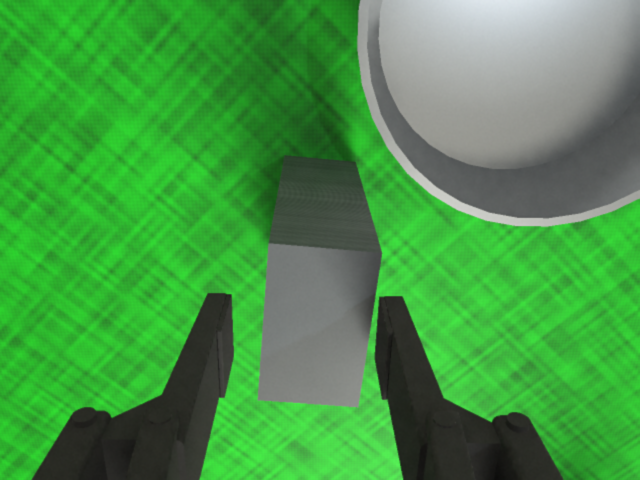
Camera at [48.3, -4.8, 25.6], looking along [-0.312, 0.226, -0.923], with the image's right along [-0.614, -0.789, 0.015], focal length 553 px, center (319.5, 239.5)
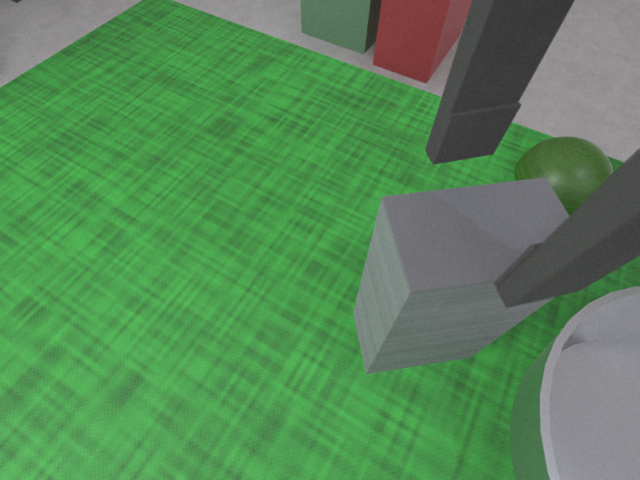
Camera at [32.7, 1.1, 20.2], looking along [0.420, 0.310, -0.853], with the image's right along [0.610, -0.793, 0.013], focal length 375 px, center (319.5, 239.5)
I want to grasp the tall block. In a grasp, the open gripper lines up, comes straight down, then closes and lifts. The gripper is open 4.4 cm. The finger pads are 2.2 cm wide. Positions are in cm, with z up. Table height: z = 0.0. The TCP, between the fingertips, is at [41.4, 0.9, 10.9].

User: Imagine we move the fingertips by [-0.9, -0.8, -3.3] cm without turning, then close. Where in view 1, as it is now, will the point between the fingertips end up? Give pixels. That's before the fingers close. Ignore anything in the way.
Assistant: [338, 284]

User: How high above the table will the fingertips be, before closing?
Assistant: 7.6 cm

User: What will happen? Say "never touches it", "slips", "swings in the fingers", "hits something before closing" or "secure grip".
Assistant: hits something before closing
